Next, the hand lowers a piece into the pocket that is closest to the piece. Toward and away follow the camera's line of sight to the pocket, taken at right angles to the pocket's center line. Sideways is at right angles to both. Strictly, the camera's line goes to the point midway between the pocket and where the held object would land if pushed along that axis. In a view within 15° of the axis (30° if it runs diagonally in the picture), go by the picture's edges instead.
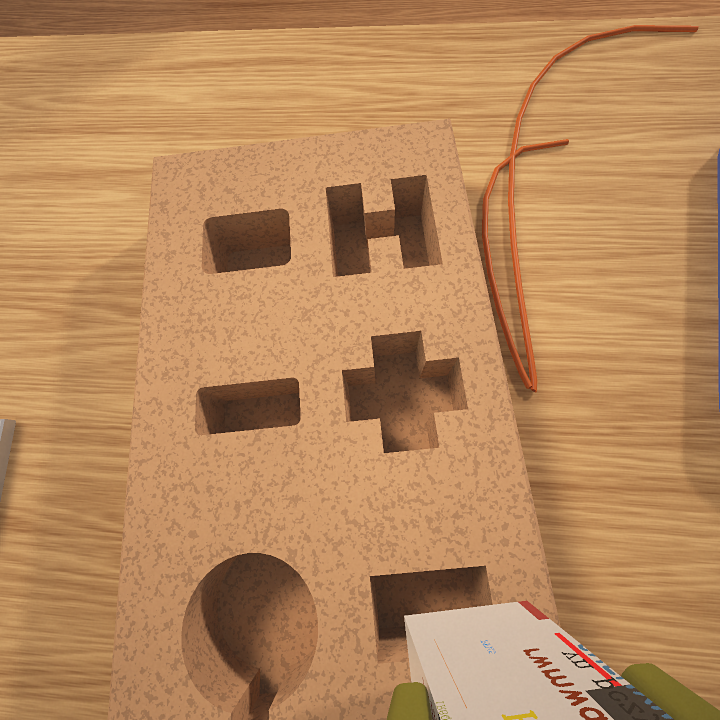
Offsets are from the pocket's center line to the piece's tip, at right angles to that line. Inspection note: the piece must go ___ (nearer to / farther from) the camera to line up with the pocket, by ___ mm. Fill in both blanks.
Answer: Nearer to, 5 mm

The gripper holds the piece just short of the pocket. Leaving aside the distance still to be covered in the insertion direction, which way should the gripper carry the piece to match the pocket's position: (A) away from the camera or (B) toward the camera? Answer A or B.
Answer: B

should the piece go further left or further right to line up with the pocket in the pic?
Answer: further left

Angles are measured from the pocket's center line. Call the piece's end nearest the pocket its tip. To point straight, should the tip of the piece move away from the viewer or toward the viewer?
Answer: away

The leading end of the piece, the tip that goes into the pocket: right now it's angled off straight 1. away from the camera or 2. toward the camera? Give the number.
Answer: 2

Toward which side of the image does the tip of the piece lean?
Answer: Left

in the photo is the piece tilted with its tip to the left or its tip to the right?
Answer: left
